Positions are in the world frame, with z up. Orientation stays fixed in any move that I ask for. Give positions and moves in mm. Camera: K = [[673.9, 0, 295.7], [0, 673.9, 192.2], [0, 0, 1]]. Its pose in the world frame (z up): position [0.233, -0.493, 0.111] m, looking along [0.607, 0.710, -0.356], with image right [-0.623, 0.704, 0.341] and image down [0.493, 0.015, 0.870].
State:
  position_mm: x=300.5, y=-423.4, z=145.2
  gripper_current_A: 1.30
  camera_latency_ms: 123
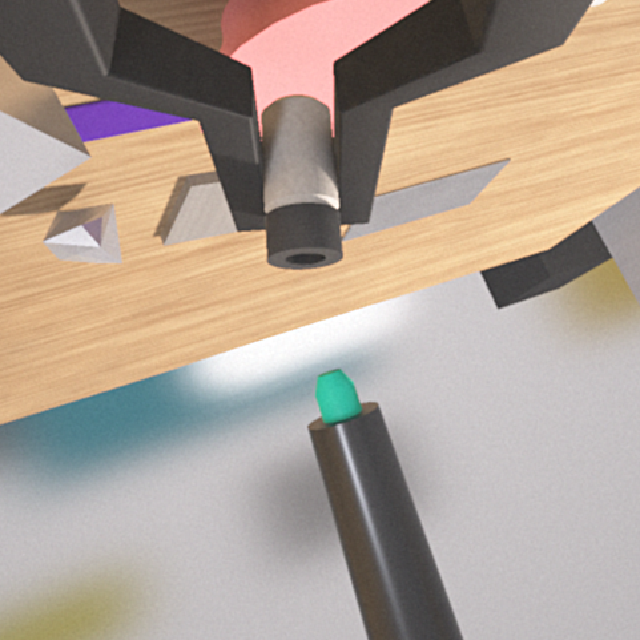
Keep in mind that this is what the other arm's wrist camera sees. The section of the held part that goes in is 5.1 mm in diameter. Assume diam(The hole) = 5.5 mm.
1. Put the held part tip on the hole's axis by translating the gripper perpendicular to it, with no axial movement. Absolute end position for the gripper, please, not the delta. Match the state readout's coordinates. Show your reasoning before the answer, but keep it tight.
Now at x=300.5, y=-423.4, z=145.2
Move by x=3.9, y=1.0, z=-0.6
x: 300.5 + 3.9 = 304.4
y: -423.4 + 1.0 = -422.4
z: 145.2 - 0.6 = 144.6
Final answer: x=304.4, y=-422.4, z=144.6

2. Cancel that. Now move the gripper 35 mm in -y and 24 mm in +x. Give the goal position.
x=324.5, y=-458.4, z=145.2
